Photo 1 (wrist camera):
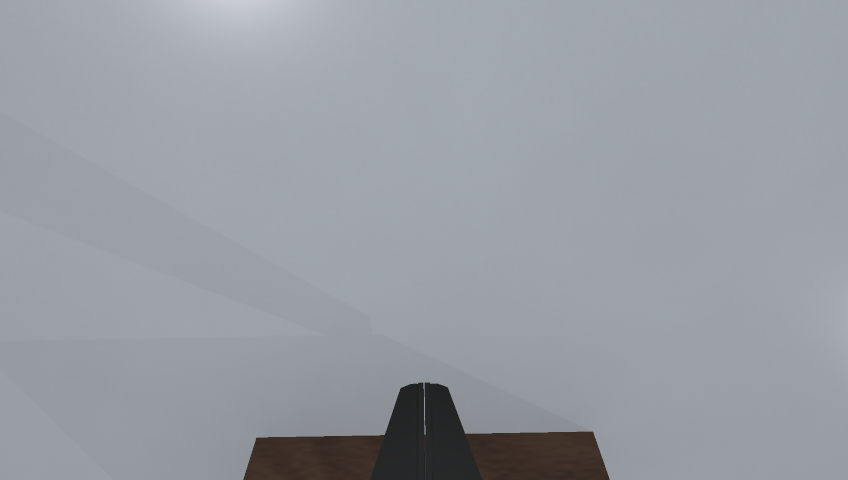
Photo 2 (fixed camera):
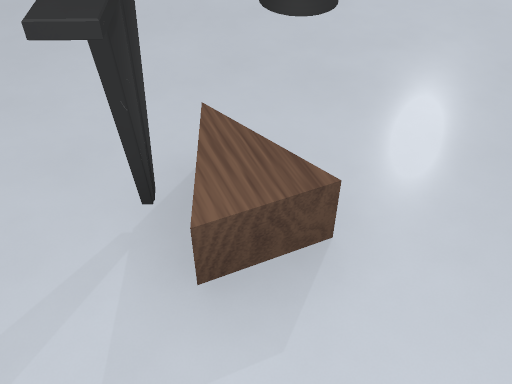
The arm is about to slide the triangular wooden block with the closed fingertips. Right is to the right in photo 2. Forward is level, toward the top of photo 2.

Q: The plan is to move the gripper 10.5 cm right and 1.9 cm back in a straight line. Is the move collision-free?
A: No
